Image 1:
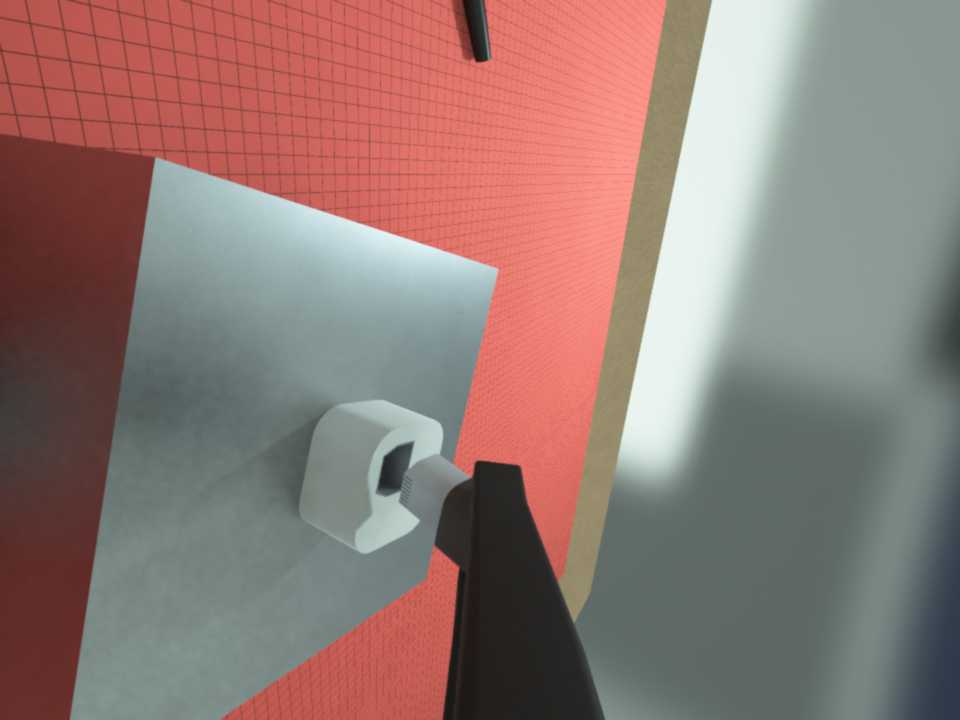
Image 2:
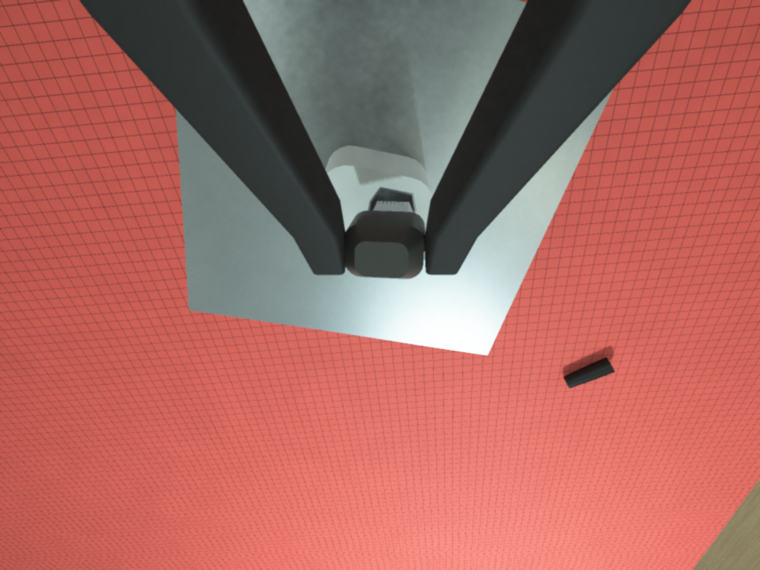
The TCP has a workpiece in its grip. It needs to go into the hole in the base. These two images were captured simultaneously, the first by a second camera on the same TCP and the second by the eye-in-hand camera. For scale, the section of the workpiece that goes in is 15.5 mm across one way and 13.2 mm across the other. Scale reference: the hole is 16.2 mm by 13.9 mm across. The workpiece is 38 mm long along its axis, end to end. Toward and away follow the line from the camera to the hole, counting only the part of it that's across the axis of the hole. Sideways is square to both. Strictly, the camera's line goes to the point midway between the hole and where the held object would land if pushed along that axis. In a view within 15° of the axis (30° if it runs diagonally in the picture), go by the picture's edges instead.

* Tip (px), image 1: (417, 479)
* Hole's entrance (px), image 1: (394, 470)
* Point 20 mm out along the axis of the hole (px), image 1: (446, 493)
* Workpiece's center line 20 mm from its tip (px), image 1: (463, 516)
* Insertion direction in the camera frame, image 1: [-0.86, -0.25, 0.45]
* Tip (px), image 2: (393, 220)
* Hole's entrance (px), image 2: (392, 209)
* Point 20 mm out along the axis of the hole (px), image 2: (393, 234)
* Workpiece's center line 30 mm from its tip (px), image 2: (384, 249)
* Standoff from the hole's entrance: 9 mm
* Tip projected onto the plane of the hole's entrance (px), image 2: (392, 209)
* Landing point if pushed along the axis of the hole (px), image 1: (395, 469)

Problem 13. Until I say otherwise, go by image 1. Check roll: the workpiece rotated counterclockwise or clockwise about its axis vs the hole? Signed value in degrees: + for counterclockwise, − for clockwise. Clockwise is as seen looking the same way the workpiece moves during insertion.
12

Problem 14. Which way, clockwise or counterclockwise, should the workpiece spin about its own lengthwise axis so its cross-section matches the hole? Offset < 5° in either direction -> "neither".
Clockwise

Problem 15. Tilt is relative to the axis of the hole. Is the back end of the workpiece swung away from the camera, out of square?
No
